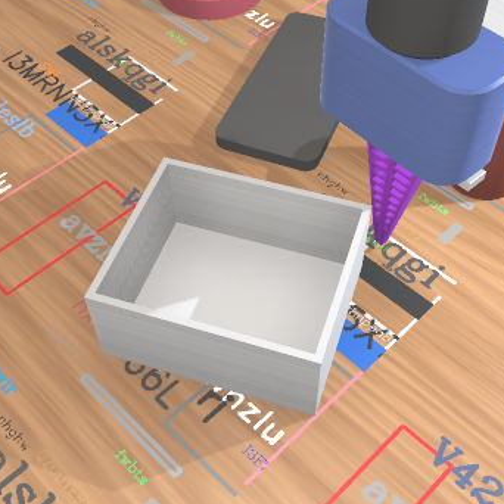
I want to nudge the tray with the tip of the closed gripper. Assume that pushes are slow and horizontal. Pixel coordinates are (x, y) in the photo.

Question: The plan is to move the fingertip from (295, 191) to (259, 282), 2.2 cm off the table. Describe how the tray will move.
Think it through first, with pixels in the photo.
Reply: In the photo, it goes mostly down.
The center of mass is at (236, 287).
The push's line passes right of the center of mass.
Pushing down, right of the center of mass, turns it clockwise.
Answer: It slides, and turns clockwise by about 20° (seen from above).
